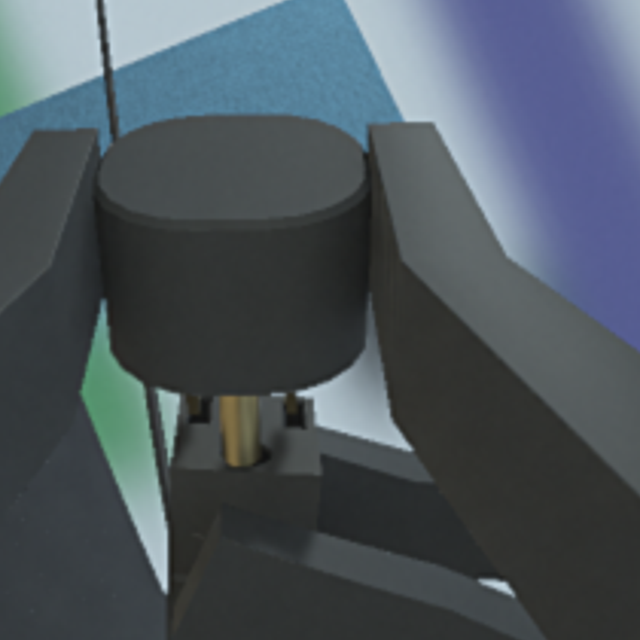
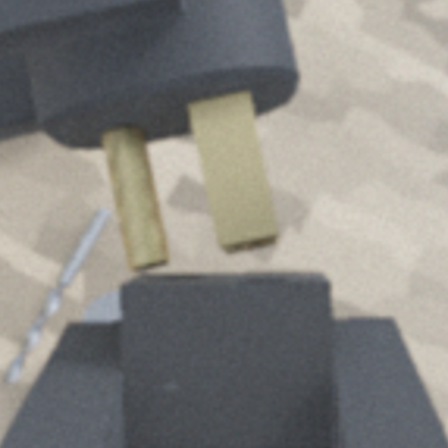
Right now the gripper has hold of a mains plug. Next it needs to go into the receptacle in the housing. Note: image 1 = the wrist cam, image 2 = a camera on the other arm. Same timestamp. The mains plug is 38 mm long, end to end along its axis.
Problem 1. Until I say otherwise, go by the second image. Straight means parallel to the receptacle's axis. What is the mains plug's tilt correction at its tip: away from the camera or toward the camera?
The tip needs 5° away from the camera.
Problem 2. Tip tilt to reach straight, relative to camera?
5° away from the camera.
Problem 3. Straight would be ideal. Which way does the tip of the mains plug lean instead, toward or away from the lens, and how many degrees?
Toward the lens, 5°
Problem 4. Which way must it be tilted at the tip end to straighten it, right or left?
left
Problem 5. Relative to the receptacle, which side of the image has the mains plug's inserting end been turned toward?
Right
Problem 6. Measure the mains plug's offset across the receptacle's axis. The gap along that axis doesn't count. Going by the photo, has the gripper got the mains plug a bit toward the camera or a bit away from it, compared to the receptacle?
A bit away from the camera, 1 mm.
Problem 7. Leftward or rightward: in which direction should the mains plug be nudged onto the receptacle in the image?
Rightward
